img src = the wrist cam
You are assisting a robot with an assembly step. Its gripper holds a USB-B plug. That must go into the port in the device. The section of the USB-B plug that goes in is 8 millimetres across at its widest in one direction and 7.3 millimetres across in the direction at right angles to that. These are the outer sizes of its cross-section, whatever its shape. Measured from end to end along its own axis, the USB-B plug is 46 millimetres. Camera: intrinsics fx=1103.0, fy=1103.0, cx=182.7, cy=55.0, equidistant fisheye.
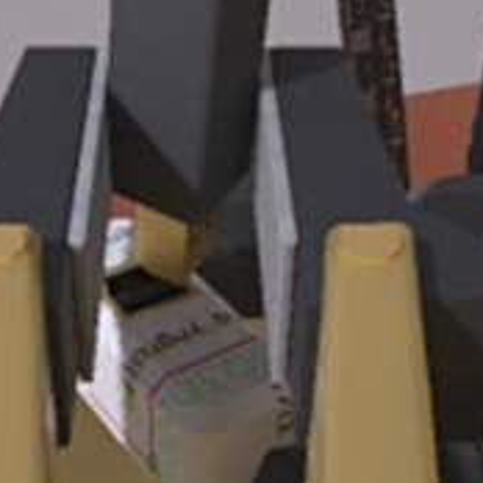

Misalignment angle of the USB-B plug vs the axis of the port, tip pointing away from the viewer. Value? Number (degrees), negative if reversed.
7

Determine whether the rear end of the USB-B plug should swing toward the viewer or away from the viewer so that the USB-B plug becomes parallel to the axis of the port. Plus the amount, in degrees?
7° away

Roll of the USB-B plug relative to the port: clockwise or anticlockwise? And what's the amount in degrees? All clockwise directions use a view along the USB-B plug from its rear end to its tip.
28° anticlockwise

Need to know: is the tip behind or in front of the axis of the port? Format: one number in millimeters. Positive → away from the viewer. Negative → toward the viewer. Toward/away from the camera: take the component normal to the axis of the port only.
3.1

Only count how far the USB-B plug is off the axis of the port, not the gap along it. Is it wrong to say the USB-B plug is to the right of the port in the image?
No

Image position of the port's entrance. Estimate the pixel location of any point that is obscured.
x=142, y=286

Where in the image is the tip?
x=171, y=256

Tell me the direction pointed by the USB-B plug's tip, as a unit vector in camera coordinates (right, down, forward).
[-0.06, 0.83, 0.55]

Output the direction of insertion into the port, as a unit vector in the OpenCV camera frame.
[0.00, 0.90, 0.44]

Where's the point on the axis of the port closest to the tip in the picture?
x=141, y=272

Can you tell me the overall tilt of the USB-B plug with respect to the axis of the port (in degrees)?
8
